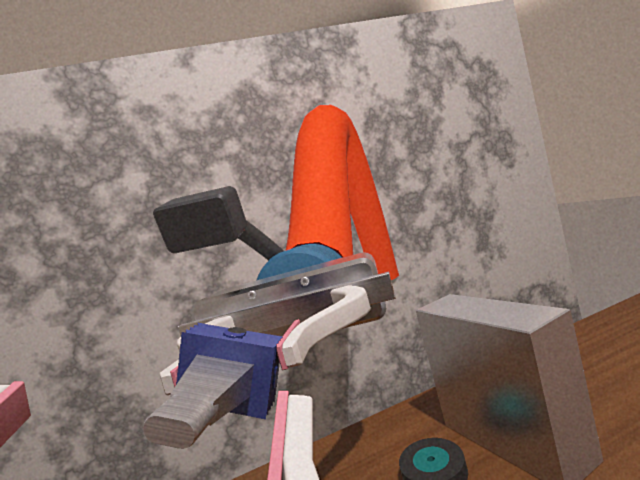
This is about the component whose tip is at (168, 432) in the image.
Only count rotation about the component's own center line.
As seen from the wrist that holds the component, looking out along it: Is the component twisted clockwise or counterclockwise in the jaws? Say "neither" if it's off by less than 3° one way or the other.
counterclockwise

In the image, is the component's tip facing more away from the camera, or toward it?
toward

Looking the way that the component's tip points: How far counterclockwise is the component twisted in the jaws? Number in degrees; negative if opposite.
22.9
